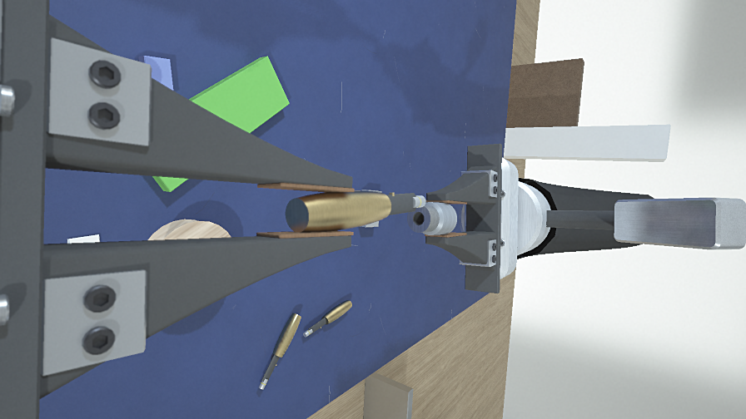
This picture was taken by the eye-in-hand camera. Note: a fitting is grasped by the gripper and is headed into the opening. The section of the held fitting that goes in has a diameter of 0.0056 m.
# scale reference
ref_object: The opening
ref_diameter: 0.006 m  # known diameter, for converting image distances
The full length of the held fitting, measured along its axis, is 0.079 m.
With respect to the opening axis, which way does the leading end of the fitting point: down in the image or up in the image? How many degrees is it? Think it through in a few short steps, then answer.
Leading end at (420, 201)
50 mm back along its center line: (355, 208)
If it were straight, that would be at (346, 196)
The difference has a component of 11.6 px down in the image
At about 2.66 px/mm, that's 11.6 / 2.66 = 4.4 mm
Its rear end leans asin(4.4 / 50) = 5° that way, so its leading end points up in the image
Final answer: Up, 5°

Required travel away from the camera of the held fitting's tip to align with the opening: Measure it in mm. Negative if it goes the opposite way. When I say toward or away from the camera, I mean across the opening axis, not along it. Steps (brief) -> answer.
Leading end at (420, 201), opening at (418, 218)
Gap along the axis ≈ 0.5 mm
Pushed straight in, it lands at (421, 201)
Its miss has a component of 2.4 px toward the camera
Scale that way ≈ 1.74 px/mm
Offset = 2.4 / 1.74 = 1.4 mm
Final answer: 1.4

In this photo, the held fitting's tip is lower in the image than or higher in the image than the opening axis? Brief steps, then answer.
Leading end at (420, 201), opening at (418, 218)
Gap along the axis ≈ 0.5 mm
Pushed straight in, it lands at (421, 201)
Its miss has a component of 17.3 px up in the image
Scale that way ≈ 2.09 px/mm
Offset = 17.3 / 2.09 = 8.3 mm
Final answer: Higher

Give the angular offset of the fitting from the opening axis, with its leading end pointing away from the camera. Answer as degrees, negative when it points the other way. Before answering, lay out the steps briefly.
If it were straight, the fitting would be seen about 34° from end-on
It's seen about 29° from end-on
Its rear end leans 34 - 29 = 5° toward the camera, so its leading end points away from the camera
Final answer: 5

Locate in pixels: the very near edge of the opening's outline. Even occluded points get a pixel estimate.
(423, 218)

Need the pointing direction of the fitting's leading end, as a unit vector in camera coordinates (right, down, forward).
[0.59, -0.07, 0.80]

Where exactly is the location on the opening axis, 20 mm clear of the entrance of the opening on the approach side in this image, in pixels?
(392, 218)

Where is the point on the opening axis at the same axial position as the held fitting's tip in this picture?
(417, 218)

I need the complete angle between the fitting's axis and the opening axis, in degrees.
7°
